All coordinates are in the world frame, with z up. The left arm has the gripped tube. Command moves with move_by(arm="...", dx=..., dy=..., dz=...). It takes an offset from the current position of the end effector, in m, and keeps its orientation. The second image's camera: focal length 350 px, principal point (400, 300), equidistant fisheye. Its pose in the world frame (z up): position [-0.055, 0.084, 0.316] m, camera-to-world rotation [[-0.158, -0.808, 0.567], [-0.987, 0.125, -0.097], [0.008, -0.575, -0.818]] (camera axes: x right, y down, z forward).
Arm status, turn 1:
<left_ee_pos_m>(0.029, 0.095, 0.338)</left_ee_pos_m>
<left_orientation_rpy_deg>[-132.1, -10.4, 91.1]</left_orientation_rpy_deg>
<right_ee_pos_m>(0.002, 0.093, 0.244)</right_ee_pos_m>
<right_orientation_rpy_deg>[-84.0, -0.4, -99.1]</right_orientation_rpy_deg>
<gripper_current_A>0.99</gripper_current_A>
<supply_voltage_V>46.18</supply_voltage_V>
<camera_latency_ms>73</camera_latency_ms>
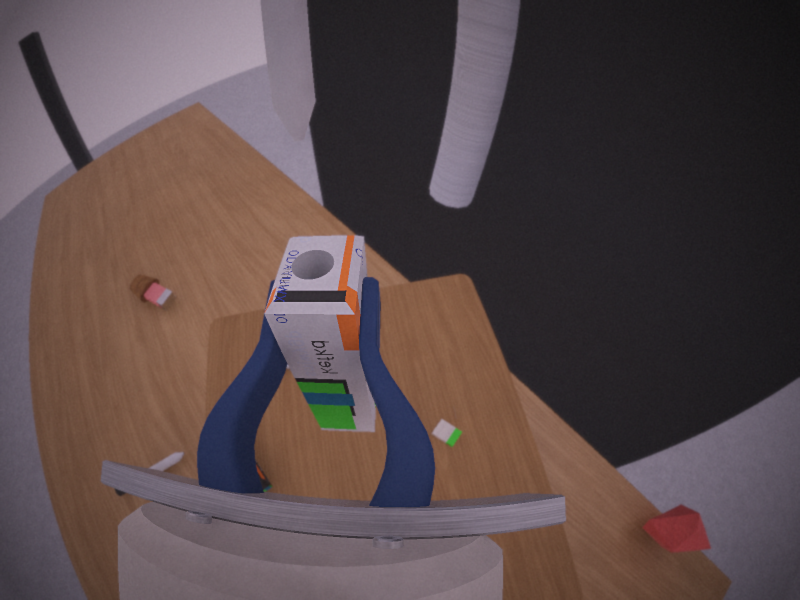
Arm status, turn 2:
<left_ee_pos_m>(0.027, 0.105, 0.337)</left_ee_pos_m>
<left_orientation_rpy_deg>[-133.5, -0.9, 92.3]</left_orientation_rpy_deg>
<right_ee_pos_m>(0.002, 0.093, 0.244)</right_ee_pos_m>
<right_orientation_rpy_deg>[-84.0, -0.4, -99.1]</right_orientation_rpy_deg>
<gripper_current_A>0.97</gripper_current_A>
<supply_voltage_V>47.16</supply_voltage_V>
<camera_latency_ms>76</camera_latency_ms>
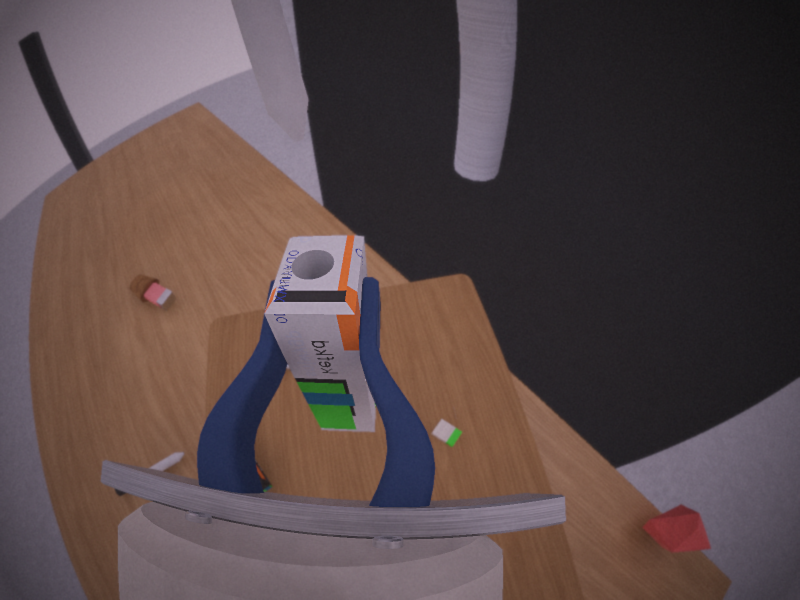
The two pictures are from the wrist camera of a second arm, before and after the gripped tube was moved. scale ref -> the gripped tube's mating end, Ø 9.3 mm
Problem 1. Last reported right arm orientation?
[-84.0, -0.4, -99.1]
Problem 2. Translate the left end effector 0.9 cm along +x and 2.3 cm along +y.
move_by(arm="left", dx=0.009, dy=0.023, dz=0.000)
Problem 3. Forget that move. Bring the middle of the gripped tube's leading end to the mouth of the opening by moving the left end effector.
move_by(arm="left", dx=-0.019, dy=0.000, dz=-0.022)
